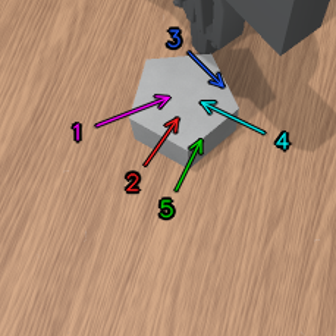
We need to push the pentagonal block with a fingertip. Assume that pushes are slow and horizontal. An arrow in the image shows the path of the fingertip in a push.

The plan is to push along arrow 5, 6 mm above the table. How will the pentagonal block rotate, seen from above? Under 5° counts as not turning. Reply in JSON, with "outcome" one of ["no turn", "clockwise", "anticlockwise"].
{"outcome": "anticlockwise"}
